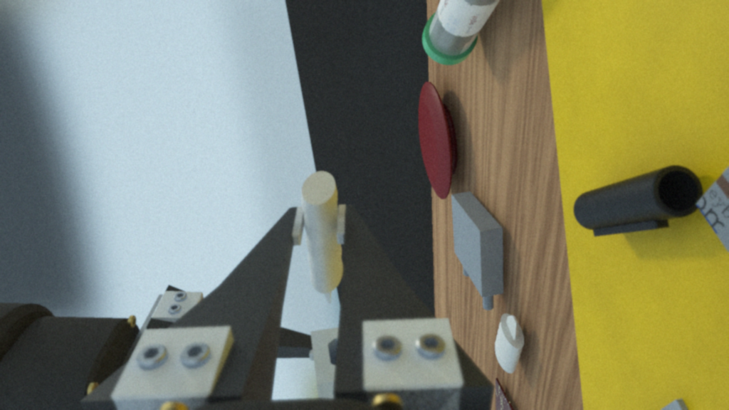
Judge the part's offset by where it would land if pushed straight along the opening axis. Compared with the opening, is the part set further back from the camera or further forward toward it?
Further back
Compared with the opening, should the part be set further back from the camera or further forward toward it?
Further forward
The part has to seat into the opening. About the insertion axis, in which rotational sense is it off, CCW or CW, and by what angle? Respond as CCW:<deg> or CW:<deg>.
CW:9
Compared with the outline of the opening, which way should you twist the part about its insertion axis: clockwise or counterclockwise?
Twist it counterclockwise.
